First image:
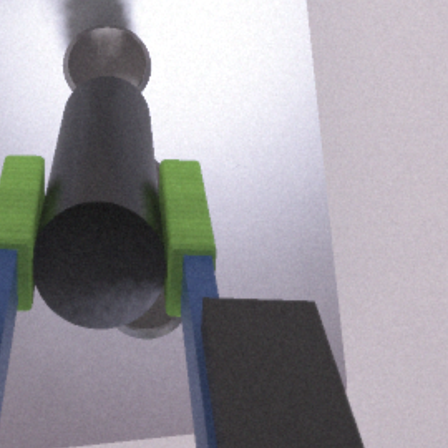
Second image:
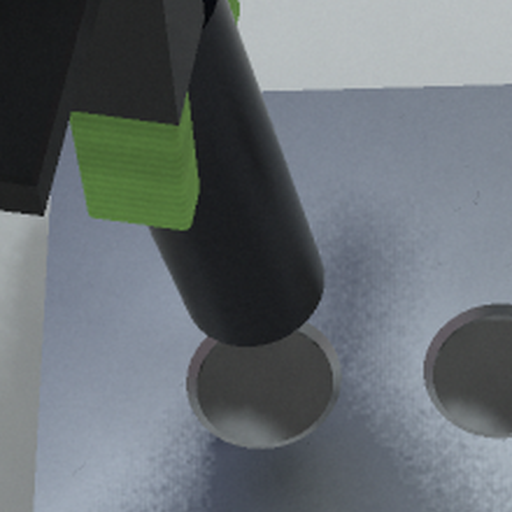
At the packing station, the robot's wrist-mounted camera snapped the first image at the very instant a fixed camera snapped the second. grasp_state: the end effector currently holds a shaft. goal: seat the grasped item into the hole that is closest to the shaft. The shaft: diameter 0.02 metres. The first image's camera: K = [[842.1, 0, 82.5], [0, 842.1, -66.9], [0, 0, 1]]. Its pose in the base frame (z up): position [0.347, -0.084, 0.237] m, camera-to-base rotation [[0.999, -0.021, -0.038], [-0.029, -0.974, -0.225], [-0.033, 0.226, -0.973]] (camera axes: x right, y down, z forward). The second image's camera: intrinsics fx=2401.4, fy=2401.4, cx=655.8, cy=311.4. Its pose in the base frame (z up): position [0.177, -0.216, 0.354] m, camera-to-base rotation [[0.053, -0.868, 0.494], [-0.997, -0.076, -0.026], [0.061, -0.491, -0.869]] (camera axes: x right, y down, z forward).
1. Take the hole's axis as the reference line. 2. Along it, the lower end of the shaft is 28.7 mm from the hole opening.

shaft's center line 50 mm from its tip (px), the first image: (101, 214)
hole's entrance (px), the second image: (264, 379)
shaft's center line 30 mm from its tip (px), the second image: (206, 169)
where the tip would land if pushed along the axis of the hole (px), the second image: (270, 379)
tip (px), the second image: (254, 284)
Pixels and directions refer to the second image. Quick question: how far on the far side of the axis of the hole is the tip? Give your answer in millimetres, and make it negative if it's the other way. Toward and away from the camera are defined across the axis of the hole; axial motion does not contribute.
-0.3
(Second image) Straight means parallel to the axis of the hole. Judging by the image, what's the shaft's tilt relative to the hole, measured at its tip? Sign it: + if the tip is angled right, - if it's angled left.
7°
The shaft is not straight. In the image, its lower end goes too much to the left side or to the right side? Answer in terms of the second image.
right
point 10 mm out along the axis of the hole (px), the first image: (106, 81)
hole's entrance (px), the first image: (107, 66)
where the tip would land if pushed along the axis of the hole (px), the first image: (107, 70)
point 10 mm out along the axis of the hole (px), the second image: (258, 347)
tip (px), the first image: (106, 118)
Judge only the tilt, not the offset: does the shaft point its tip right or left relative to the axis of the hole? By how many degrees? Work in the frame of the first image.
right, 1°
